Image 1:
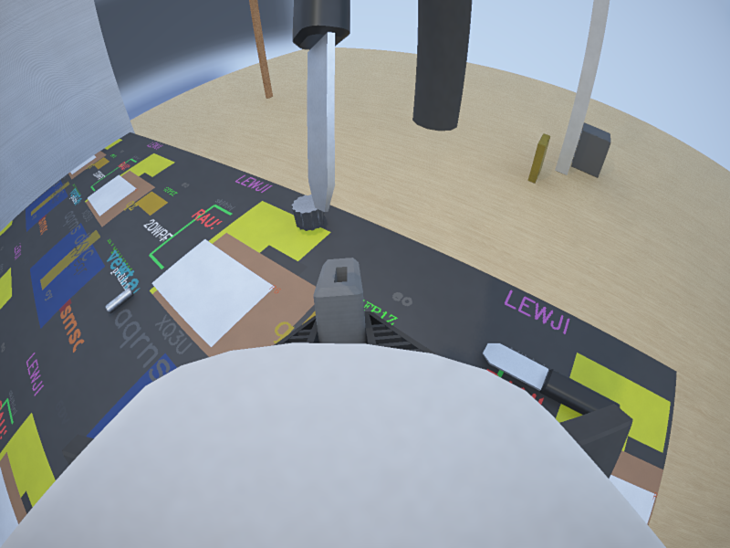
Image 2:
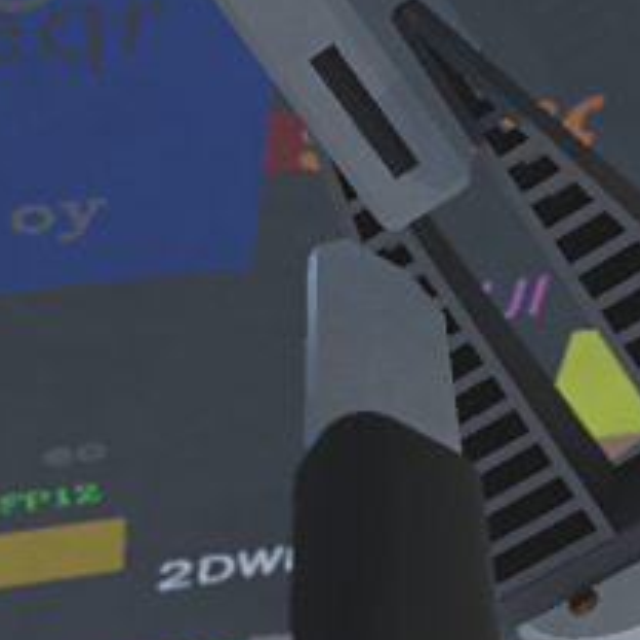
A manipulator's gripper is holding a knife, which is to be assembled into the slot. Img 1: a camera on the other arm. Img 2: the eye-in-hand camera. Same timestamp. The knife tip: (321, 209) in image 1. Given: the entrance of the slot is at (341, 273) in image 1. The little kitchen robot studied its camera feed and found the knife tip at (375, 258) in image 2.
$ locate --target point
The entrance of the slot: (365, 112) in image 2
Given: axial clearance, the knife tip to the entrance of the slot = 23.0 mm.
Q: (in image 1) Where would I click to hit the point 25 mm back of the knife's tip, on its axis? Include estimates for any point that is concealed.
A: (319, 125)
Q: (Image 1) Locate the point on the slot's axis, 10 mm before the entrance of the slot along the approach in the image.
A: (338, 245)
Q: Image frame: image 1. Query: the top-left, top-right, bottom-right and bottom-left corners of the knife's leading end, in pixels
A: (314, 207), (318, 207), (328, 211), (324, 212)
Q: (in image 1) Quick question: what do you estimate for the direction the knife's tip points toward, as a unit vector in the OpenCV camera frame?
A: [0.00, 0.94, 0.35]
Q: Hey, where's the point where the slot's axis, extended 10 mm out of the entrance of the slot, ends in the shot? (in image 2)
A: (358, 136)
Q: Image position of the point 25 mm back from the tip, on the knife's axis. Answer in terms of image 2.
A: (380, 354)
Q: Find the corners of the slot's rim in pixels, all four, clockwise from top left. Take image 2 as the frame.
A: (308, 60), (333, 43), (420, 164), (395, 180)
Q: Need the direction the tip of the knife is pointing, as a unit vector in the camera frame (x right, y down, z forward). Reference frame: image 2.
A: [-0.04, -0.45, 0.89]
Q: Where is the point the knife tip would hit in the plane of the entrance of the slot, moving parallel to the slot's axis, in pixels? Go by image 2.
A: (390, 193)
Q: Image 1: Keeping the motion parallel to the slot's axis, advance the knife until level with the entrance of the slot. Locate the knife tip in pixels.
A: (327, 284)
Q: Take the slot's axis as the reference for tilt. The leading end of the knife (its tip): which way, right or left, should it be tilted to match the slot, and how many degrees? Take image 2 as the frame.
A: Right, 6.8°
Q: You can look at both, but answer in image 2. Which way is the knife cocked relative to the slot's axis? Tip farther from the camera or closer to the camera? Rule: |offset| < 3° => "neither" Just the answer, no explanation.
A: neither
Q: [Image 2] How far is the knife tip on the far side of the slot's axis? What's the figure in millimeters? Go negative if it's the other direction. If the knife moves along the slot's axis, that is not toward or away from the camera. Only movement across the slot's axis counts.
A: 11
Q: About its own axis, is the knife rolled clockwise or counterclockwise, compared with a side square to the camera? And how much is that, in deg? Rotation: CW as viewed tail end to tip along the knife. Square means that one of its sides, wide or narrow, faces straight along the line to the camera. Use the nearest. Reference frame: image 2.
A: 34.6° clockwise
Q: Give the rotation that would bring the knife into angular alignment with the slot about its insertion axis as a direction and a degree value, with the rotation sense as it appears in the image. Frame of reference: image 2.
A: clockwise 22.6 deg
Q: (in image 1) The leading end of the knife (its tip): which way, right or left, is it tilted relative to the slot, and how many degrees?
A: Left, 3.1°
